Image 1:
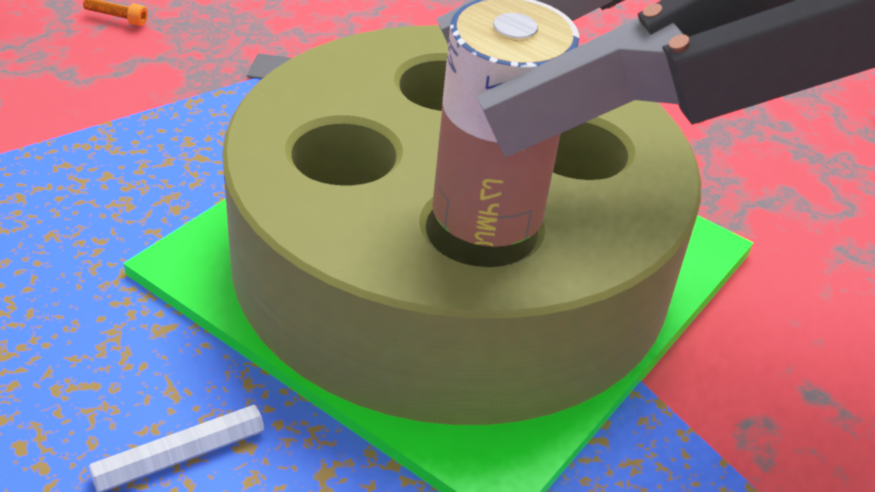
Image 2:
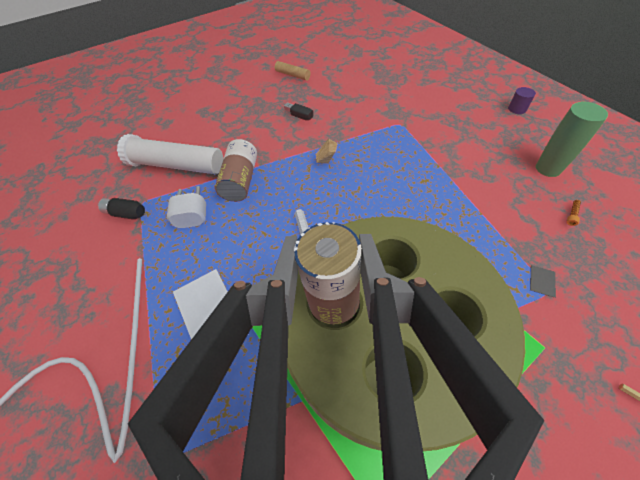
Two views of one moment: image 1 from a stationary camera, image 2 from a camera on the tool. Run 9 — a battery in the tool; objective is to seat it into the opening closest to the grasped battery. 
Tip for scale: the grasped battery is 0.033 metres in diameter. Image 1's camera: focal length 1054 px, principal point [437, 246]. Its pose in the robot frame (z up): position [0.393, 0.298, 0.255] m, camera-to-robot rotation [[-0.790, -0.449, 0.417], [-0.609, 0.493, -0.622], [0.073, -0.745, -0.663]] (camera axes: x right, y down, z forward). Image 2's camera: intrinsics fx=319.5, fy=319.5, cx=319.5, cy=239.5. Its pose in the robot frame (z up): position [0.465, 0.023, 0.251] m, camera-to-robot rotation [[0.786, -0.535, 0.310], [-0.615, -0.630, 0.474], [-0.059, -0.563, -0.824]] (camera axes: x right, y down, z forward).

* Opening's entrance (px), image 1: [482, 224]
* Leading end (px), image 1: [488, 208]
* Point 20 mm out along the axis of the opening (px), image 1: [489, 171]
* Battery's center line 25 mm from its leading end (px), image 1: [498, 141]
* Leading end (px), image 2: [333, 299]
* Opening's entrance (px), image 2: [334, 302]
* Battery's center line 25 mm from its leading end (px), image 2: [331, 282]
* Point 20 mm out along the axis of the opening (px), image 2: [334, 289]
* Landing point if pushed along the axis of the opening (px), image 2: [333, 303]
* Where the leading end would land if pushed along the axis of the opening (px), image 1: [485, 225]

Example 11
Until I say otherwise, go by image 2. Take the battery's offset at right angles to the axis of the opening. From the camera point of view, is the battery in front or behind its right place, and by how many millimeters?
In front, 1 mm

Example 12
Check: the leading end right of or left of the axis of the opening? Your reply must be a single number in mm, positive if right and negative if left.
-1

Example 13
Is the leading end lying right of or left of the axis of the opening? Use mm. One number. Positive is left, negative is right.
1

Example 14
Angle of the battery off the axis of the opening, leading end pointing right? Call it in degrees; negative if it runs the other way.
2

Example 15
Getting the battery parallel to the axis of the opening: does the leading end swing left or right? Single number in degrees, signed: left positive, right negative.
2

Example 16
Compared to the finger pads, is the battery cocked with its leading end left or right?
Right
